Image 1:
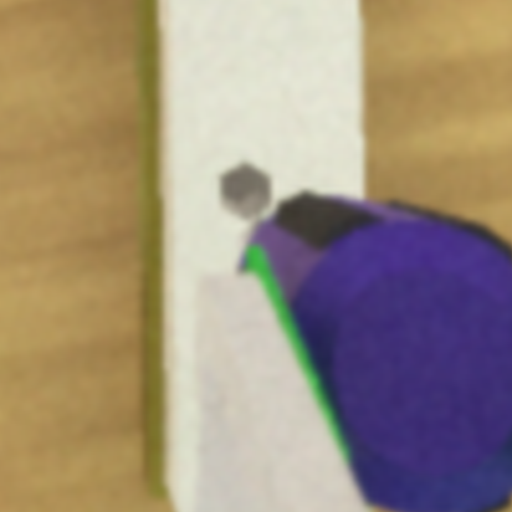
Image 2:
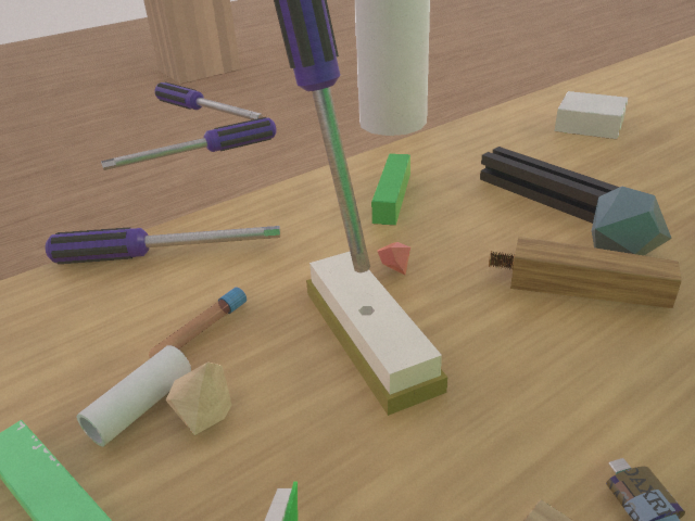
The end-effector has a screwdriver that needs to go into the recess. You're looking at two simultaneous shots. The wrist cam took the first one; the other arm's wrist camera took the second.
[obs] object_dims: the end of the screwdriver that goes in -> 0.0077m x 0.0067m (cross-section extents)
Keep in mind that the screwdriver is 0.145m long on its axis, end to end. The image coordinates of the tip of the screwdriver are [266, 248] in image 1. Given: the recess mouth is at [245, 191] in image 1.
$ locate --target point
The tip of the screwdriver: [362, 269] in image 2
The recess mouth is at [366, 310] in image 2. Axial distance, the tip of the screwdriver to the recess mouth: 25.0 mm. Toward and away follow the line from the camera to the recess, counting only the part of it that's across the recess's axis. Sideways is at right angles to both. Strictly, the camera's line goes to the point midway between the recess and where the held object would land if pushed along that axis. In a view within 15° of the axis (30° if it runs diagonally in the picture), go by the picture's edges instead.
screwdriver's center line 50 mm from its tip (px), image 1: [300, 274]
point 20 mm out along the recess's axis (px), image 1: [269, 233]
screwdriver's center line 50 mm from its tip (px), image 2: [338, 167]
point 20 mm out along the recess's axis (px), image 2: [365, 277]
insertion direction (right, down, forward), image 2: [0.05, 0.82, 0.57]
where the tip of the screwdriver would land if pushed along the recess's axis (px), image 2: [364, 311]
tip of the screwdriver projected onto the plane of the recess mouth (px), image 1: [235, 194]
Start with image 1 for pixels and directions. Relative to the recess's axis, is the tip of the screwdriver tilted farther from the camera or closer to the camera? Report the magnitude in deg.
farther, 14 degrees
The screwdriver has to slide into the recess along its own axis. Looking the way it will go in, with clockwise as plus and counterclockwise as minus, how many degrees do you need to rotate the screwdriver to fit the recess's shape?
+17°
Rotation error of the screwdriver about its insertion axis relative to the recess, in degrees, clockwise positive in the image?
-17
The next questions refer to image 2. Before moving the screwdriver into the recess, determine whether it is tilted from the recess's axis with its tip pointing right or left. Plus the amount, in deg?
right, 10 degrees
